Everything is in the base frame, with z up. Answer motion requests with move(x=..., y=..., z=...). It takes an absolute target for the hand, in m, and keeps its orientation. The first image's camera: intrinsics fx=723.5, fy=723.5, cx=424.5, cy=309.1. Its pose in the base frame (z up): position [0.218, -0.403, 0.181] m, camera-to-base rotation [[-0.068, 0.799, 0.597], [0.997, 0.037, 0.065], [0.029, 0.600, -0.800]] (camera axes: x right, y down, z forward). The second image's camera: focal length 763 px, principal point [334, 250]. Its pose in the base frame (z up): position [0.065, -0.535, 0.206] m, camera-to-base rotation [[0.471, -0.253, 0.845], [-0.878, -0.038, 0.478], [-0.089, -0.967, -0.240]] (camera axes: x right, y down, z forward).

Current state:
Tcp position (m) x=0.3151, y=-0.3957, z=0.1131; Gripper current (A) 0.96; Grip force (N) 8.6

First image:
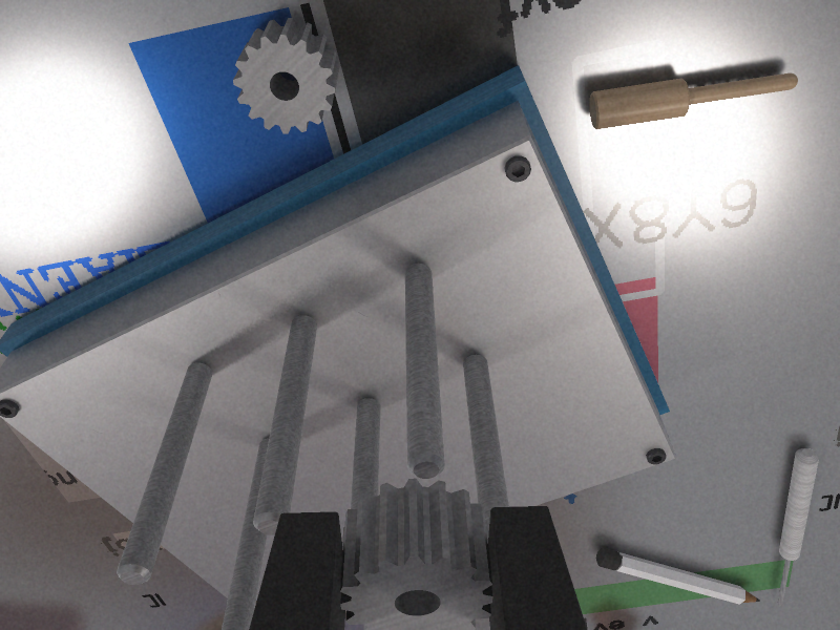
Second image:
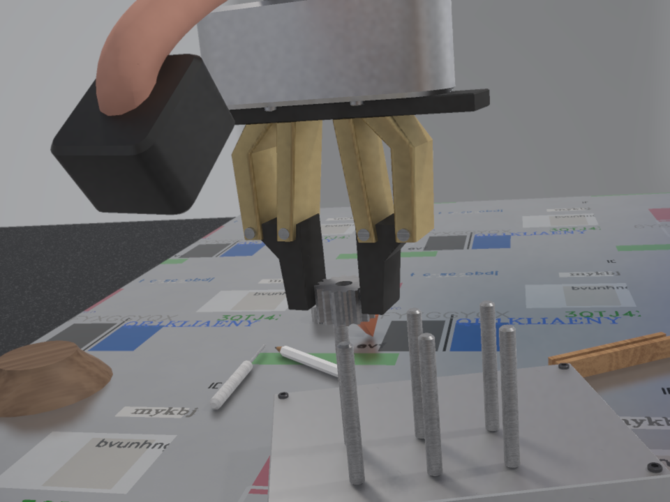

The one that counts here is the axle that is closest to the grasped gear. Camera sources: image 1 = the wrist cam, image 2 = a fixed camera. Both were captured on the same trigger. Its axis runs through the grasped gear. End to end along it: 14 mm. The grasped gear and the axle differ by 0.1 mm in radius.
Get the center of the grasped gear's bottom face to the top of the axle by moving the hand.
move(x=0.3150, y=-0.3936, z=0.1014)

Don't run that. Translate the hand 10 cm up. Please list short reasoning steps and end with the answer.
Now at x=0.3151, y=-0.3957, z=0.1131
Move by x=0.0000, y=0.0000, z=0.1000
x: 0.3151 + 0.0000 = 0.3151
y: -0.3957 + 0.0000 = -0.3957
z: 0.1131 + 0.1000 = 0.2131
Answer: move(x=0.3151, y=-0.3957, z=0.2131)
